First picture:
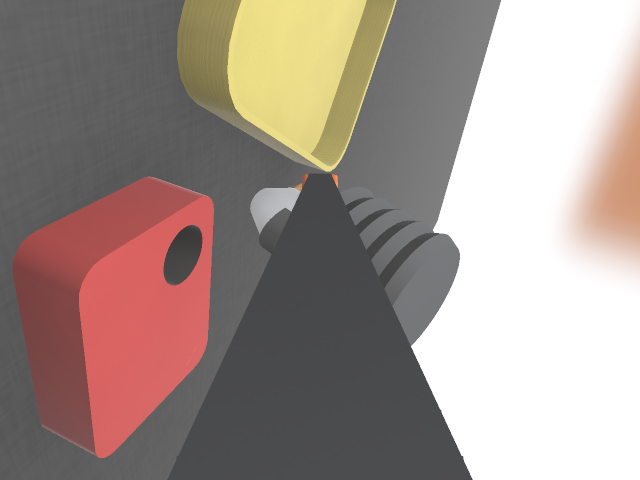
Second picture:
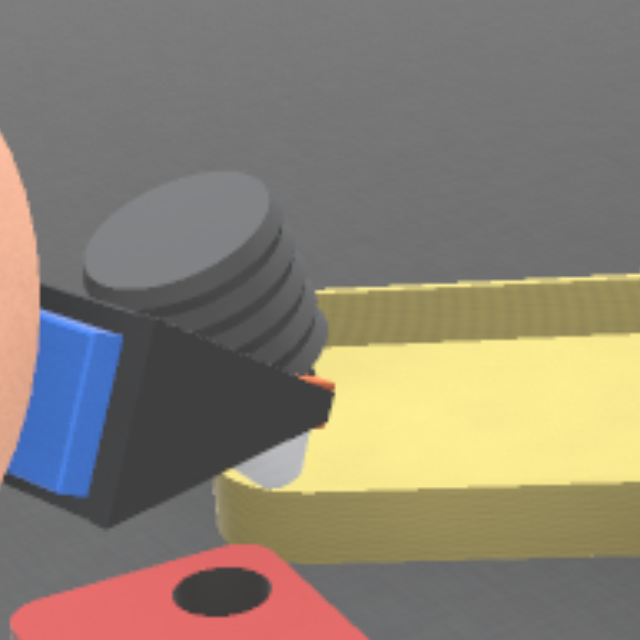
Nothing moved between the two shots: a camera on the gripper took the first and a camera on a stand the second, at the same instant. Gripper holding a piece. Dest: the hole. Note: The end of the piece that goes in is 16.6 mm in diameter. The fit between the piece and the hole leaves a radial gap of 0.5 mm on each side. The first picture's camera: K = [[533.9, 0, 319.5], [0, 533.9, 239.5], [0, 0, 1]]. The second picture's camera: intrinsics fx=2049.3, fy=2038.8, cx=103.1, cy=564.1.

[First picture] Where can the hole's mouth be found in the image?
[183, 255]

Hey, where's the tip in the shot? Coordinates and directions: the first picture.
[261, 202]

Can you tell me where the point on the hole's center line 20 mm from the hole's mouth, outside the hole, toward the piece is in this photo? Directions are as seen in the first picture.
[247, 280]

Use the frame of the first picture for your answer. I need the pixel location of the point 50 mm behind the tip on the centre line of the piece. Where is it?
[403, 296]

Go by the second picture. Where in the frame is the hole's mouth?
[221, 591]

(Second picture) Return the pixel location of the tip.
[279, 472]

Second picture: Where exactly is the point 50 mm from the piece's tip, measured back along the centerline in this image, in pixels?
[184, 250]

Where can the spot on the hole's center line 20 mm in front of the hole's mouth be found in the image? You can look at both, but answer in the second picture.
[212, 491]

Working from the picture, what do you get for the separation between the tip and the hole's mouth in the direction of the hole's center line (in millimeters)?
12.8 mm

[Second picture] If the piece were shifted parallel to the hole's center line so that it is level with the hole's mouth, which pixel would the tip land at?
[283, 534]

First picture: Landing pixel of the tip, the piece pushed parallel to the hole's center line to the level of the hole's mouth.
[223, 188]

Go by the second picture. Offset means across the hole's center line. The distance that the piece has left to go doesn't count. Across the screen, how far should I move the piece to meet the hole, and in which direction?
12.0 mm to the left

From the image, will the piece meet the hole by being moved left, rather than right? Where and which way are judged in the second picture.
Yes

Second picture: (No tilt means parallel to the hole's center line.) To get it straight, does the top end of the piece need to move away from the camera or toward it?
Away

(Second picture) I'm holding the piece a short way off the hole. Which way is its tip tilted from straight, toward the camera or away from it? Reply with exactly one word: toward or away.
away

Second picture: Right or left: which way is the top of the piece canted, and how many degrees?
Left, 15 degrees

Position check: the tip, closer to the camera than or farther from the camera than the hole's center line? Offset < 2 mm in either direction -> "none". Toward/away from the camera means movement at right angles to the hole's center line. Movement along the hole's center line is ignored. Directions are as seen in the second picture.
farther

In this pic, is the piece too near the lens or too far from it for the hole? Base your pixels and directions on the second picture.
Too far

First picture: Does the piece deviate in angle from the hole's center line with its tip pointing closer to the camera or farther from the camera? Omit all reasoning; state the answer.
farther

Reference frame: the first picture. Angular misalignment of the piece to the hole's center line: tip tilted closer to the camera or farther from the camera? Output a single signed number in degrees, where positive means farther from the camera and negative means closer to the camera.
13
